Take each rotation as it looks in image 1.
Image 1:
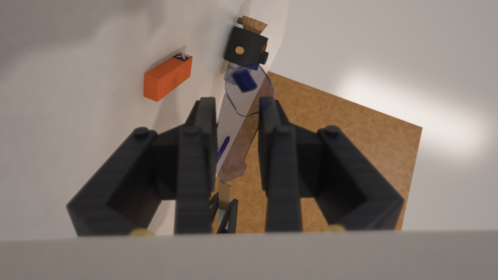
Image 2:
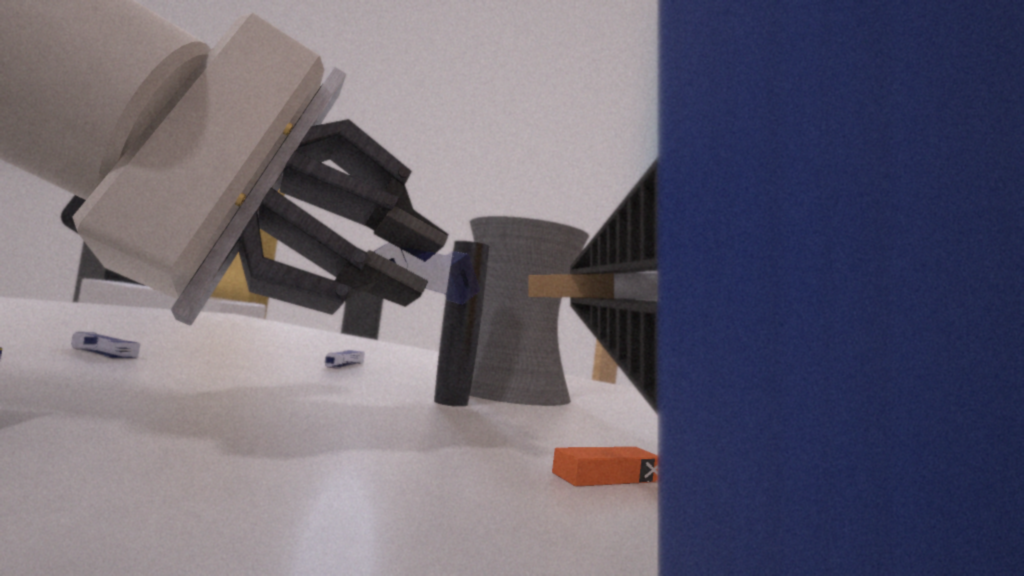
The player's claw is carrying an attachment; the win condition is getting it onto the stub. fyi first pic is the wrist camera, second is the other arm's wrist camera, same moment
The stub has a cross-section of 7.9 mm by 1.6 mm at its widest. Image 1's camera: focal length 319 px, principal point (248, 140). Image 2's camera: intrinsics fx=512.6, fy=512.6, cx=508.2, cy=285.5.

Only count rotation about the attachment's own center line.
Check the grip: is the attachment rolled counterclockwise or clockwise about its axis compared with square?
counterclockwise
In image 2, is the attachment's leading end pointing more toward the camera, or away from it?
toward
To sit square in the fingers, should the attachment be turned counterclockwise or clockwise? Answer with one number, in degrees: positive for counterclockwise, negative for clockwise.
-27
